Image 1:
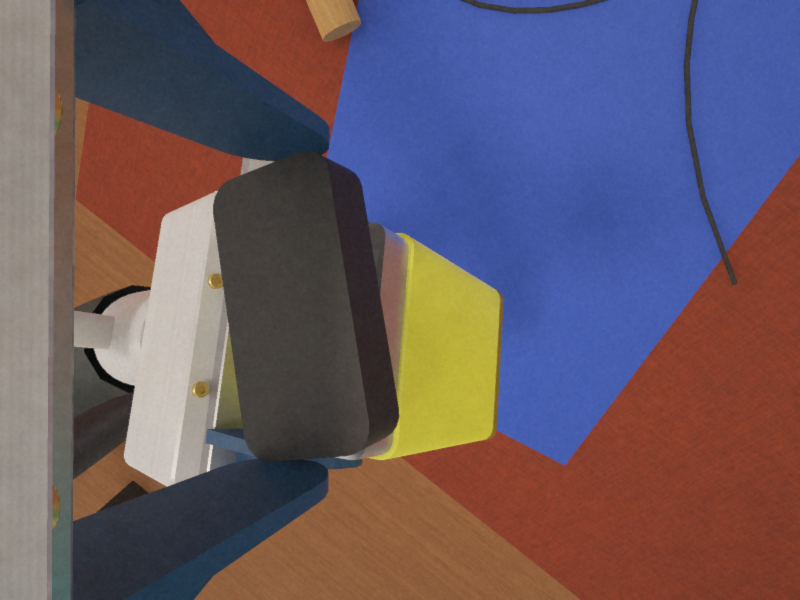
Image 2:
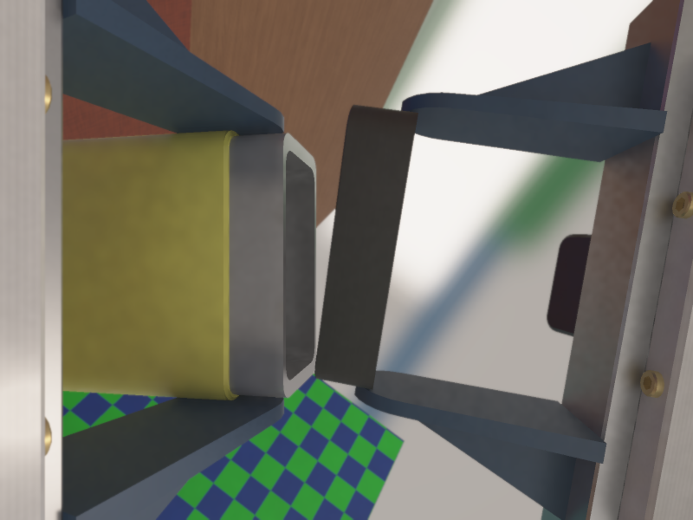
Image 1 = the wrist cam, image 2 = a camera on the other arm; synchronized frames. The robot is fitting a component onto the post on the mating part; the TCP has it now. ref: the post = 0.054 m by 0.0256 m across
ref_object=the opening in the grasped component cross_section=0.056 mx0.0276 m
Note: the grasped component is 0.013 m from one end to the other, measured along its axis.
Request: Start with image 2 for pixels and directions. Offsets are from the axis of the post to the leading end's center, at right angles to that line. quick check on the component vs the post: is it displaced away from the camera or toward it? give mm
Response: away from the camera, 3.5 mm

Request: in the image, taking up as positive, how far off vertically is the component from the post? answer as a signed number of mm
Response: +5.0 mm

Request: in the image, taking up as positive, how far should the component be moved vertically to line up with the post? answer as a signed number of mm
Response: -5.0 mm

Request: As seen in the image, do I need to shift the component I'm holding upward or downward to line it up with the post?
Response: downward

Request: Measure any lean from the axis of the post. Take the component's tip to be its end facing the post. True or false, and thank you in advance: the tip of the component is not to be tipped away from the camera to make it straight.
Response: False

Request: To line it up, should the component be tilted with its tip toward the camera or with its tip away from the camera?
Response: Tilt it 4° with its tip away from the camera.

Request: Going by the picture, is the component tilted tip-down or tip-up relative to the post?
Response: tip-up

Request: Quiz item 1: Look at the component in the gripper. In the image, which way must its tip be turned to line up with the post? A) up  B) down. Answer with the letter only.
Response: B

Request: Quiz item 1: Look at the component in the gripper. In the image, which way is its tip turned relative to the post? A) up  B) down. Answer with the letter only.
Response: A
